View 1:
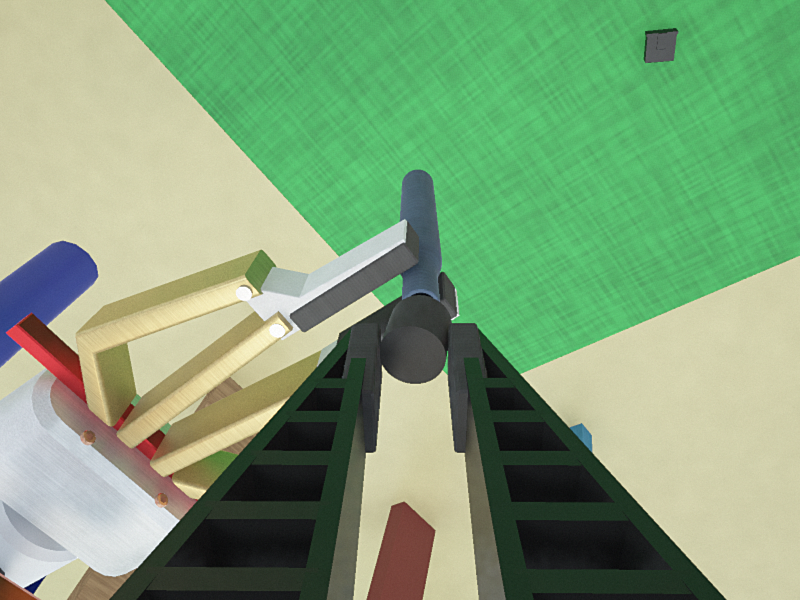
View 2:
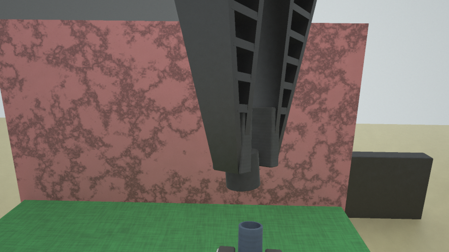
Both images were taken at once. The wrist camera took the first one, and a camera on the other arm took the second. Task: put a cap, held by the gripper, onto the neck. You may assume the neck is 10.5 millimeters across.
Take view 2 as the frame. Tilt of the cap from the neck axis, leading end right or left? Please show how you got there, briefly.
Leading end at (243, 185)
10 mm back along its center line: (241, 163)
If it were straight, that would be at (243, 163)
The difference has a component of 1.9 px left
At about 2.27 px/mm, that's 1.9 / 2.27 = 0.8 mm
Its tail end leans asin(0.8 / 10) = 5° that way, so its leading end points right
Answer: right
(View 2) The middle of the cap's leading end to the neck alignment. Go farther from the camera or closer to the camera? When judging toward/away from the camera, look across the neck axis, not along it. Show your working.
View 2: leading end at (243, 185), neck at (250, 225)
View 1: leading end at (421, 322), neck at (420, 306)
Let g be the gap along the axis, d the offset away from view 2's camera, and s the offset to the right in view 2
s ≈ -3.7 mm
In view 2 it looks 16.4 mm out along the axis: 0.94 g + 0.33 d = 16.4
In view 1 it looks 0.0 mm across the axis (right is positive): 0.84 d + 0.55 s = 0.0
Solving: g = 16.6 mm, d = 2.4 mm
Answer: closer
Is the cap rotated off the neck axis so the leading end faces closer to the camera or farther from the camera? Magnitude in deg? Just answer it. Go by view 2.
farther, 7°
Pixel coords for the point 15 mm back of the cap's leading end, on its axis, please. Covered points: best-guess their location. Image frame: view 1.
(412, 354)
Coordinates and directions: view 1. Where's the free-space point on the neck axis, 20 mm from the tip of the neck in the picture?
(421, 345)
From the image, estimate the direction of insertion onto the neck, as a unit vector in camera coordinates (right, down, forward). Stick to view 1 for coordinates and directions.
[0.02, -0.45, 0.89]
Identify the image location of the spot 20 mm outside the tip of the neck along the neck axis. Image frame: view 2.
(251, 179)
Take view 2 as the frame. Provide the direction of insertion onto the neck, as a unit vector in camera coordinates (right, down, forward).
[-0.02, 1.00, 0.01]
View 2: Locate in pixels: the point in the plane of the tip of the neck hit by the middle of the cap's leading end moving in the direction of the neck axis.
(242, 222)
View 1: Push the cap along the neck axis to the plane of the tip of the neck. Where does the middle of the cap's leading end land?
(420, 292)
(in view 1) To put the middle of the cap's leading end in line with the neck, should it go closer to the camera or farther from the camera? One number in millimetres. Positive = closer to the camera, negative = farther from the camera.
-4.4
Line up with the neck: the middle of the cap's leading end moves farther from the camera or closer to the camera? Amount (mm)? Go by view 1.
farther, 4.4 mm
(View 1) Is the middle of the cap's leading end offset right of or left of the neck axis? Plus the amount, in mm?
0.0 mm
